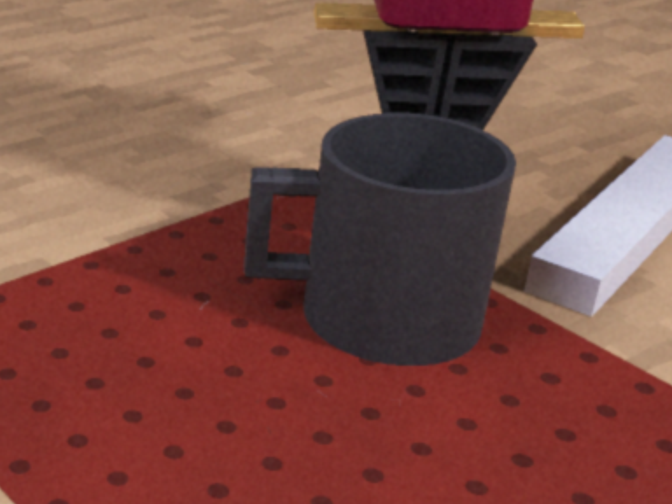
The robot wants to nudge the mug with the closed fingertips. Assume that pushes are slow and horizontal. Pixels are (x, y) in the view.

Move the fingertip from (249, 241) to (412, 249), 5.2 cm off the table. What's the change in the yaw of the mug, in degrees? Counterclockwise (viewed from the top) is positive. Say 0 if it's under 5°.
38
